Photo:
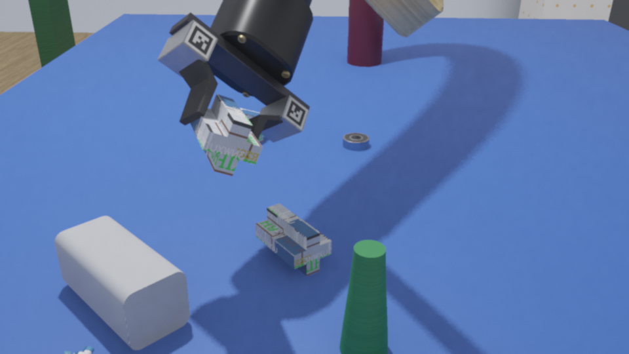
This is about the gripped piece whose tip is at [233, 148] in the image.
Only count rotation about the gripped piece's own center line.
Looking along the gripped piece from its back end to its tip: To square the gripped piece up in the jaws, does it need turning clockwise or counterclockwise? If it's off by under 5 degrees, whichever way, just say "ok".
Counterclockwise

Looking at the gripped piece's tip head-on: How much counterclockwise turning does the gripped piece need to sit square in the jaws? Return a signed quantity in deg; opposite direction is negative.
-17

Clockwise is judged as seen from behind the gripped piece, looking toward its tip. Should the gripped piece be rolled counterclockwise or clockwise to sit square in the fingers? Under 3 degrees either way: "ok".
Counterclockwise

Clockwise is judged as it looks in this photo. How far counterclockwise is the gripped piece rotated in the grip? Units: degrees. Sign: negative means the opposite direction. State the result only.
17
